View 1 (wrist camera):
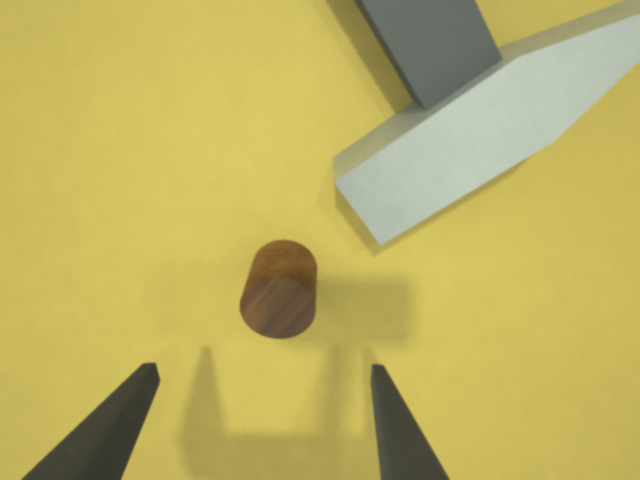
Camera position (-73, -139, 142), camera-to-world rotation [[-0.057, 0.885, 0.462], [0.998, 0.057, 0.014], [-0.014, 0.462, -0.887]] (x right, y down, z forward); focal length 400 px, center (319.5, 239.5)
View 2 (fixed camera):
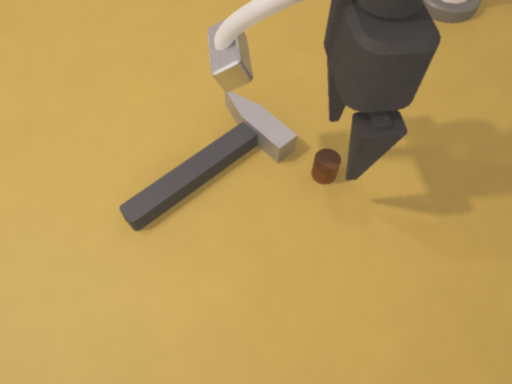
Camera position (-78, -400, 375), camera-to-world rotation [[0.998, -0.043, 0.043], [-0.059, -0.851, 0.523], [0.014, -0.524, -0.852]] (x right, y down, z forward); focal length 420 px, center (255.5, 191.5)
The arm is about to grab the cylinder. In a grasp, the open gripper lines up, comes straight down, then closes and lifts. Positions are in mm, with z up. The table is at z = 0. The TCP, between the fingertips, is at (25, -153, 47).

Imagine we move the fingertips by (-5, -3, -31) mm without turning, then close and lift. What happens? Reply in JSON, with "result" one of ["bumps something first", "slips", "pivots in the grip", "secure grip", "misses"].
{"result": "secure grip"}
